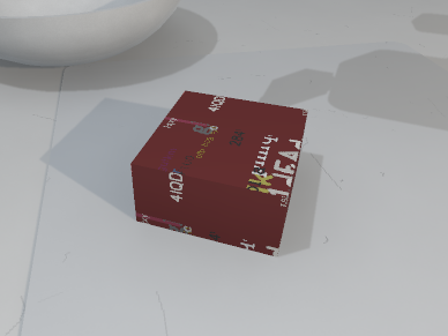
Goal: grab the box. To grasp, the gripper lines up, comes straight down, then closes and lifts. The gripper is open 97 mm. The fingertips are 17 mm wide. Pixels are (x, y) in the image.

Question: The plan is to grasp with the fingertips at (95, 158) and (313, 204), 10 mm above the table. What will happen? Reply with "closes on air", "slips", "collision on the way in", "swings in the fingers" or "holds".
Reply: holds
